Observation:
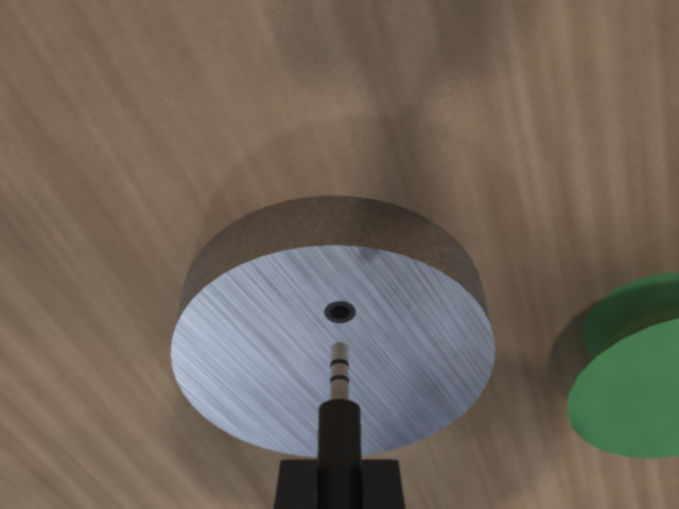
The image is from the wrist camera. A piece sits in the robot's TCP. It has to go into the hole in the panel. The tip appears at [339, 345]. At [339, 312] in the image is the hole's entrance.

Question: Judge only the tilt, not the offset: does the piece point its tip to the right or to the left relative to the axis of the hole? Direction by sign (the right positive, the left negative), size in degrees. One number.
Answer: 0.8
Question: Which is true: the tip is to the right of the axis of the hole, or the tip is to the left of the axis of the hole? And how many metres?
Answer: left, 0.0002 m
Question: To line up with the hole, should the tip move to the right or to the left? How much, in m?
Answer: right, 0.0002 m
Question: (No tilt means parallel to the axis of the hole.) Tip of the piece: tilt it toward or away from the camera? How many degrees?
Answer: Away, 7.1°
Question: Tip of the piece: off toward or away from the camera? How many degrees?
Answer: Toward, 7.1°
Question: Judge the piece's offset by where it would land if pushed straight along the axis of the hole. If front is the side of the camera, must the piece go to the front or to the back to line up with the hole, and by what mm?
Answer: To the back, 2.2 mm.
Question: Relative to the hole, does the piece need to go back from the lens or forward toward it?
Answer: Back from the lens, 2.2 mm.
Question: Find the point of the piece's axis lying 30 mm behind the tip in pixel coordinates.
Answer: [339, 494]
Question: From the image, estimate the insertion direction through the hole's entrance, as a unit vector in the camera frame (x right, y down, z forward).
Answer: [-0.01, -0.66, 0.75]
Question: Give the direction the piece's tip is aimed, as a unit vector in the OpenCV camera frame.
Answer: [0.00, -0.75, 0.66]
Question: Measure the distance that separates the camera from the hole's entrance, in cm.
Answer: 15.6 cm
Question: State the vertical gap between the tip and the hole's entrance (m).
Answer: 0.0111 m
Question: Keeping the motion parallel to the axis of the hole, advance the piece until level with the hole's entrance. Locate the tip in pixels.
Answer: [338, 304]
